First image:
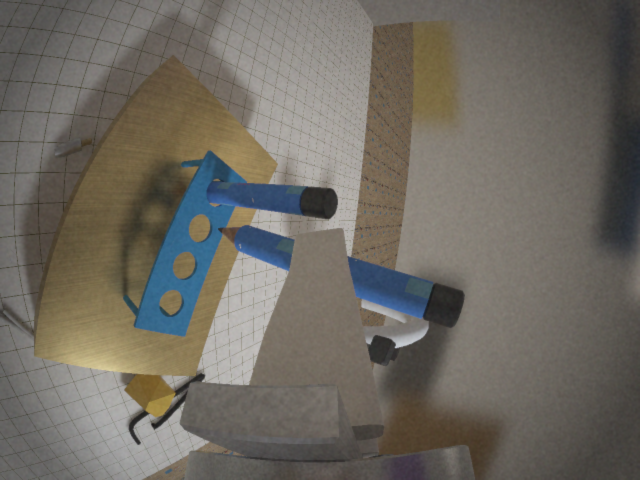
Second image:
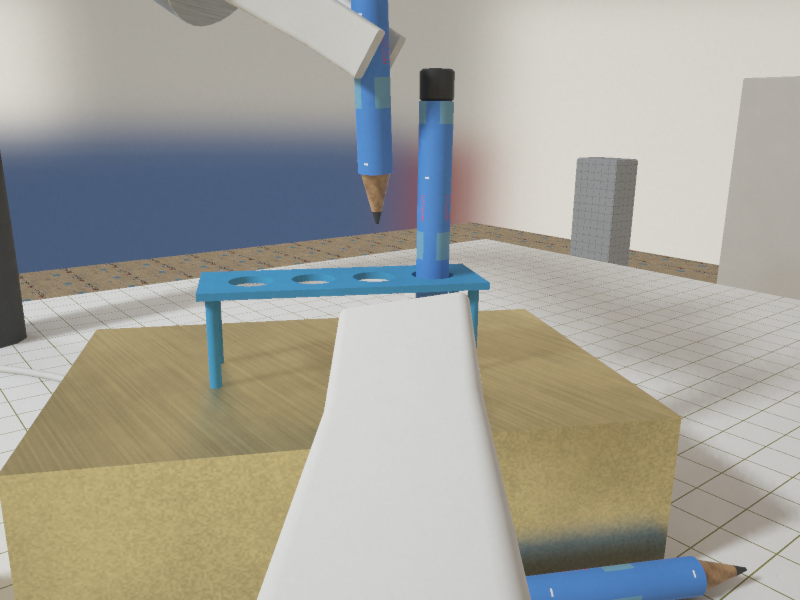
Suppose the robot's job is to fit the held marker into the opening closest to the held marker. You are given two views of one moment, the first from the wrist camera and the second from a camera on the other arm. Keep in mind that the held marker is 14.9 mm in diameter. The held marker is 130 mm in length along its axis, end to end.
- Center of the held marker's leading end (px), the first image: (218, 229)
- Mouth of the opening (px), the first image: (201, 228)
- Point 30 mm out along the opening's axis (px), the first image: (227, 235)
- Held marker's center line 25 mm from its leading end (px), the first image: (247, 239)
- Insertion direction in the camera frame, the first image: [-0.85, -0.17, 0.51]
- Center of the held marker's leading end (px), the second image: (377, 223)
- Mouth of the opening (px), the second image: (374, 276)
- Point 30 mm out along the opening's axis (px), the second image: (374, 209)
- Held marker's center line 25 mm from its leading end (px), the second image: (375, 166)
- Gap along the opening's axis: 2.3 cm
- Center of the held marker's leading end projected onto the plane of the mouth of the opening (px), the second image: (377, 274)
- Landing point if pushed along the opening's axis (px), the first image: (198, 223)

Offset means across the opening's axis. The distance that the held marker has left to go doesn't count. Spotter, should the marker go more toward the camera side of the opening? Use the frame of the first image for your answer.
No

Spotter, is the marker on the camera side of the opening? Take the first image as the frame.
Yes

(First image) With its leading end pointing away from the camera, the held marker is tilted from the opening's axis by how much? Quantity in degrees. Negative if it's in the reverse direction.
-4

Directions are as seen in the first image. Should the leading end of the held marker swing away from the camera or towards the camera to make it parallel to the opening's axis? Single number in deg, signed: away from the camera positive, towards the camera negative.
4

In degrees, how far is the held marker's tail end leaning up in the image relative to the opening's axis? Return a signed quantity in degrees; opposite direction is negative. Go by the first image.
-4

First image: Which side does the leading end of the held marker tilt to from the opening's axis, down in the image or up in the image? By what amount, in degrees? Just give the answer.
4° up

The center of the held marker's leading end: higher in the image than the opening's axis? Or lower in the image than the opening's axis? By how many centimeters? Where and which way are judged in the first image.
0.3 cm higher

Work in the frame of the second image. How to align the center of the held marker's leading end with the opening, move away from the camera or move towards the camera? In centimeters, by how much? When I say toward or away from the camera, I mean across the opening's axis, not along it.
0.3 cm towards

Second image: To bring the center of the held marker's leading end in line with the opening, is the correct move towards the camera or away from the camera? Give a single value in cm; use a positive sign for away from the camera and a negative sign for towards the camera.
-0.3

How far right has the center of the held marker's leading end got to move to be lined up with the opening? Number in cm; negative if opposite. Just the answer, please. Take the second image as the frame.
-0.1

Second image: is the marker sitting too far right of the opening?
yes
